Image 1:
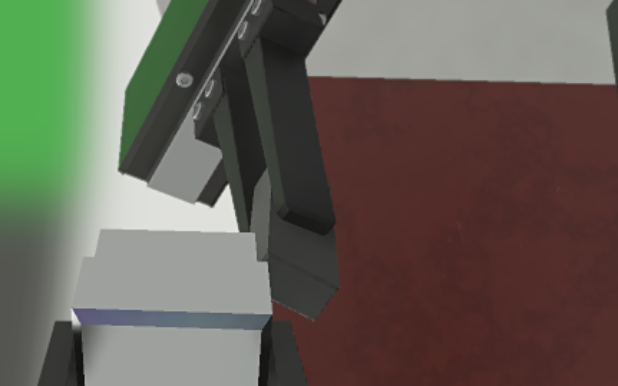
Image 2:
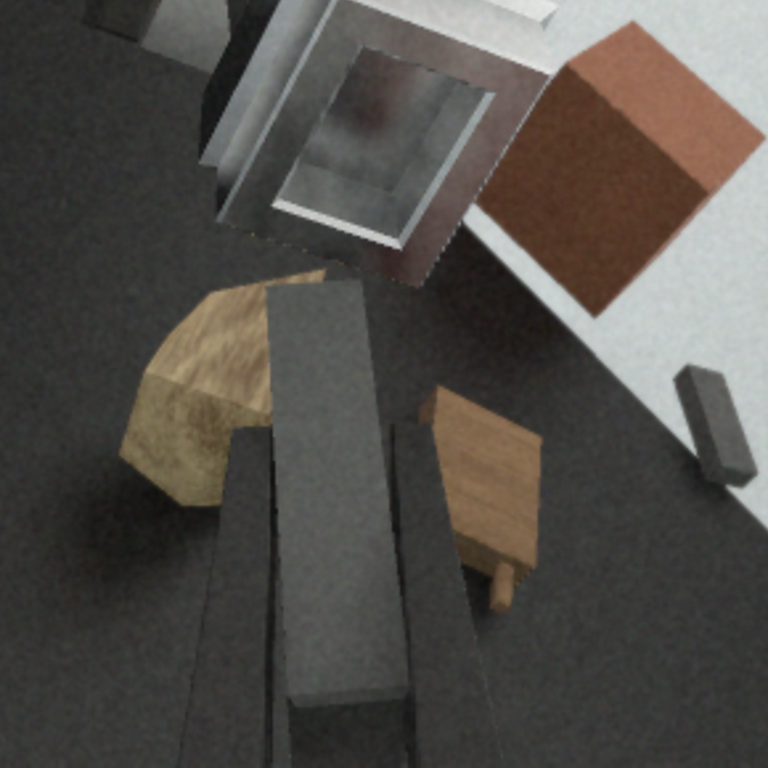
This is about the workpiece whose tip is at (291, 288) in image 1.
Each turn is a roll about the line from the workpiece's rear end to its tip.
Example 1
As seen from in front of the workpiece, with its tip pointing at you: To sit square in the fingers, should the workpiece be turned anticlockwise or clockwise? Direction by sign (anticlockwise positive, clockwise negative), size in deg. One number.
0
